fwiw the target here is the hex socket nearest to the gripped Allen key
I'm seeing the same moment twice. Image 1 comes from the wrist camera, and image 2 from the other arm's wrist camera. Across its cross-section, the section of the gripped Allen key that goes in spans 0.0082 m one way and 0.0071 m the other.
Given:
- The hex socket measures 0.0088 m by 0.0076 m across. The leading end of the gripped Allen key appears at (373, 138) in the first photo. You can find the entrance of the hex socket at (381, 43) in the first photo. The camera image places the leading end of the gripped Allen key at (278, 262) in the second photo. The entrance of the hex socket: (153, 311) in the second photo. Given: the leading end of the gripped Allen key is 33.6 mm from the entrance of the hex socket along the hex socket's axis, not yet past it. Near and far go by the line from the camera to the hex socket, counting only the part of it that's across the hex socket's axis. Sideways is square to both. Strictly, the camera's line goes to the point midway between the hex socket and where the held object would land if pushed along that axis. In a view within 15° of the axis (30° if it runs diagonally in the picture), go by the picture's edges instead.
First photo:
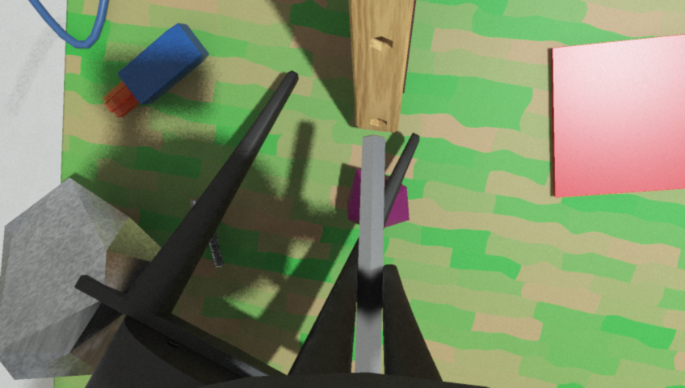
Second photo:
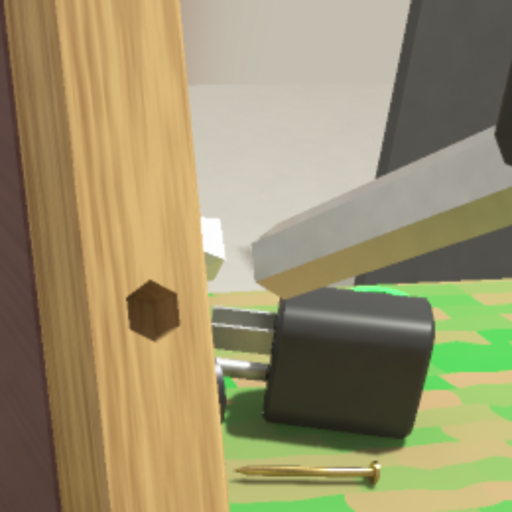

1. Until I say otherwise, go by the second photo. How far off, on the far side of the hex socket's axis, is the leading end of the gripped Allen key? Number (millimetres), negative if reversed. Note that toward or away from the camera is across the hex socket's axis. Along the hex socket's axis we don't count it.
+1
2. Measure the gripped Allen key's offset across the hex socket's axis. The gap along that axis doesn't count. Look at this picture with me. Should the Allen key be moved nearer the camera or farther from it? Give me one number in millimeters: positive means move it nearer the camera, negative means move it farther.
+1 mm
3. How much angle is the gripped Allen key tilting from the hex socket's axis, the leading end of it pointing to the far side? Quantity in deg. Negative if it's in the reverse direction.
-5
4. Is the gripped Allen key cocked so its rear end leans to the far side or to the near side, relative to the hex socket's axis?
Far side
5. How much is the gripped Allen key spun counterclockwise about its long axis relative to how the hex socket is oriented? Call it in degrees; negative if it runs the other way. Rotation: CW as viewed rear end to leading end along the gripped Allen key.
0
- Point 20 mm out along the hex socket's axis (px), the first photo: (373, 98)
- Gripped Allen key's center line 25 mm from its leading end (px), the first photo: (371, 215)
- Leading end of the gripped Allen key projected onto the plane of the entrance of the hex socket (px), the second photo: (164, 314)
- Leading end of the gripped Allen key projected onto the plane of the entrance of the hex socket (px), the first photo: (386, 45)
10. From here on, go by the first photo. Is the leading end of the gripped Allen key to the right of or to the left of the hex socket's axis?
Right
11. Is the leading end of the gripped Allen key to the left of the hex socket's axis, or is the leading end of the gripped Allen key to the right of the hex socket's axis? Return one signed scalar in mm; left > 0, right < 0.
-2
